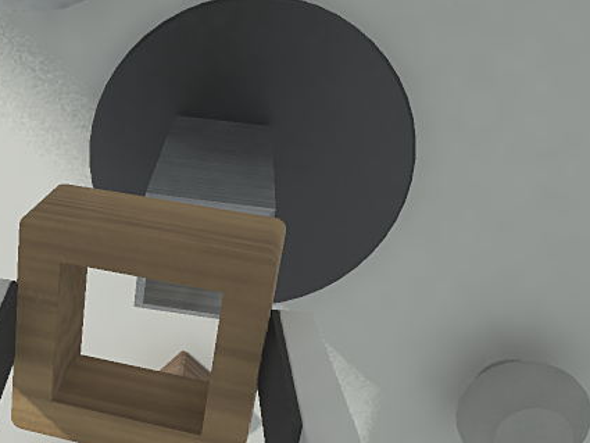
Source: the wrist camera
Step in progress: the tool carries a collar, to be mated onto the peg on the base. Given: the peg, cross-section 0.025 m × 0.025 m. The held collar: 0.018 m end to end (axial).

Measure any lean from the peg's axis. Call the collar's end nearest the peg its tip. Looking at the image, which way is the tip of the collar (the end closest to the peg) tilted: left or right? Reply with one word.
right
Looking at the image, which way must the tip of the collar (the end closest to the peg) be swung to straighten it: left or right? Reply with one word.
left
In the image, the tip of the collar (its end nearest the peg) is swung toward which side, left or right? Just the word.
right
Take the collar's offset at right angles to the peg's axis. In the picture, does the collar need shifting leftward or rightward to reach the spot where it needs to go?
It needs shifting rightward.
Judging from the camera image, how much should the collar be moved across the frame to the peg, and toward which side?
6.8 mm toward the right
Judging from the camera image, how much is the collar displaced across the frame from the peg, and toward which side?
6.8 mm toward the left
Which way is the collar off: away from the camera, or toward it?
away
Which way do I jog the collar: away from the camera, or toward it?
toward
